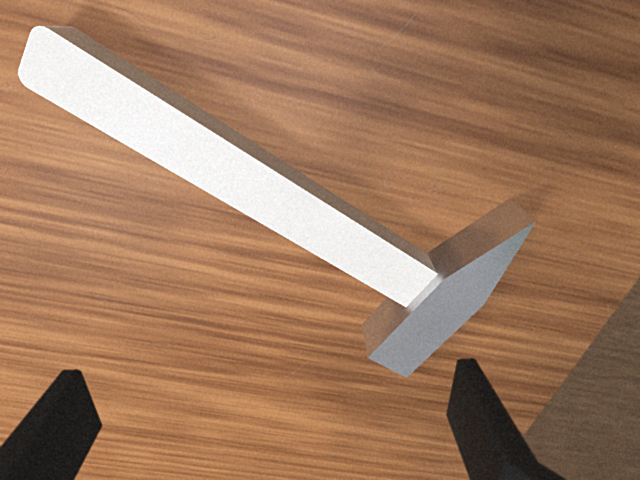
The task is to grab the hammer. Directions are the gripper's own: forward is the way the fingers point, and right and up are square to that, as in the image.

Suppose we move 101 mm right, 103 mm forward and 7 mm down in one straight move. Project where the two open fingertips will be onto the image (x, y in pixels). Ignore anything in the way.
[411, 227] and [589, 223]

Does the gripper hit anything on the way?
Yes

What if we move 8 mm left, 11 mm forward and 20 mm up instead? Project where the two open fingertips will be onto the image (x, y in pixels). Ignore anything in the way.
[57, 302] and [414, 293]

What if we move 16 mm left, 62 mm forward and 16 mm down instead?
[135, 300] and [354, 295]
